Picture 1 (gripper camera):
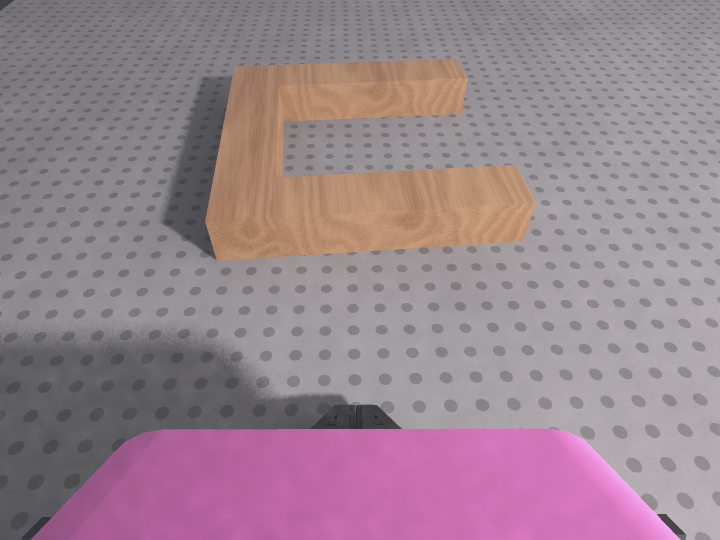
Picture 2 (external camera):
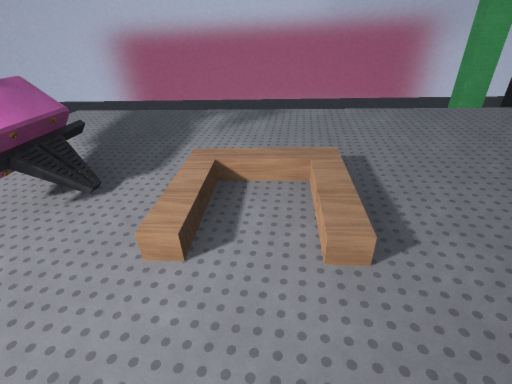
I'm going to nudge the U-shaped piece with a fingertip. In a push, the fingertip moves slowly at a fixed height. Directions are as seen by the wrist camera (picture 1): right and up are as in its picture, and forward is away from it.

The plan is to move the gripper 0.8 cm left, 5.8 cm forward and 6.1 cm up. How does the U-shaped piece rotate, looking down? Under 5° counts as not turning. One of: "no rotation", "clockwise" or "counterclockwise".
no rotation

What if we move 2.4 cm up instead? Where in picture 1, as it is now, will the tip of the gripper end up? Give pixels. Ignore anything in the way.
[355, 329]
